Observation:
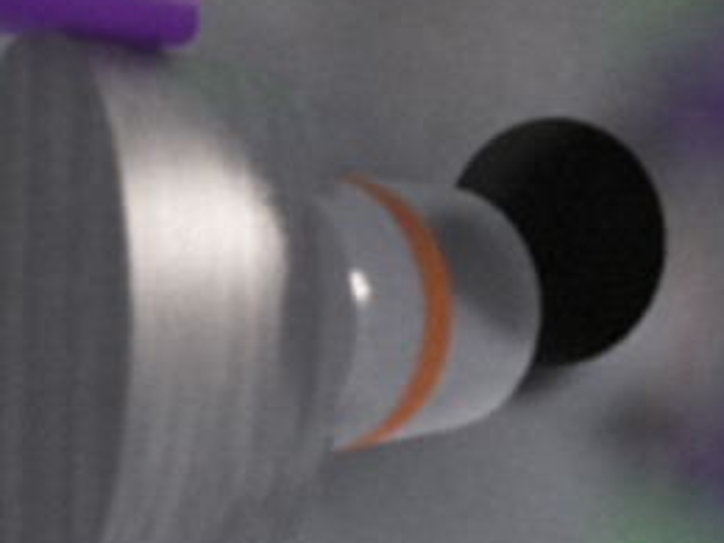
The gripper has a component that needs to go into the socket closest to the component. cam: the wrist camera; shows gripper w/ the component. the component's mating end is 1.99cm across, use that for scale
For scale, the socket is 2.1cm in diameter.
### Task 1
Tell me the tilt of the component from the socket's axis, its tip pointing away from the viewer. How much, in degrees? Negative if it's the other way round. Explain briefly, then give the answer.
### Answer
If it were straight, the component would be seen about 30° from end-on
It's seen about 30° from end-on
Its rear end leans 30 - 30 = 0°
Final answer: 0
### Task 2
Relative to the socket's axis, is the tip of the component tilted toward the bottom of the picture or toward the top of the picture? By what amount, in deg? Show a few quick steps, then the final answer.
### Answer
Tip at [445, 307]
30 mm back along its center line: [210, 315]
If it were straight, that would be at [210, 326]
The difference has a component of 10.3 px toward the top of the picture
At about 15.5 px/mm, that's 10.3 / 15.5 = 0.7 mm
Its rear end leans asin(0.7 / 30) = 1° that way, so its tip points toward the bottom of the picture
Final answer: Down, 1°
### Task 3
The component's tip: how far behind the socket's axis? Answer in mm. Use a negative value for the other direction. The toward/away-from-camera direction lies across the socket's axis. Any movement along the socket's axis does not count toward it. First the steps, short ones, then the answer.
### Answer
Tip at [445, 307], socket at [550, 241]
Gap along the axis ≈ 5.8 mm
Pushed straight in, it lands at [479, 304]
Its miss has a component of 73.6 px away from the viewer
Scale that way ≈ 10.43 px/mm
Offset = 73.6 / 10.43 = 7.1 mm
Final answer: 7.1
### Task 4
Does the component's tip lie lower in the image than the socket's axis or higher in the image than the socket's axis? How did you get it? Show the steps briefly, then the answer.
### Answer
Tip at [445, 307], socket at [550, 241]
Gap along the axis ≈ 5.8 mm
Pushed straight in, it lands at [479, 304]
Its miss has a component of 59.2 px toward the bottom of the picture
Scale that way ≈ 11.78 px/mm
Offset = 59.2 / 11.78 = 5.0 mm
Final answer: Lower
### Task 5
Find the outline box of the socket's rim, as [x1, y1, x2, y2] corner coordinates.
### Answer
[443, 117, 666, 366]
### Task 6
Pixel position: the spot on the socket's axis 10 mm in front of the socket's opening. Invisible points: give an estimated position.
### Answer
[493, 242]
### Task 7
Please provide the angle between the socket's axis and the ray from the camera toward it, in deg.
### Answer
26°
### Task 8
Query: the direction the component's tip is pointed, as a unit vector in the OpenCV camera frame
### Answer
[0.47, 0.02, 0.88]
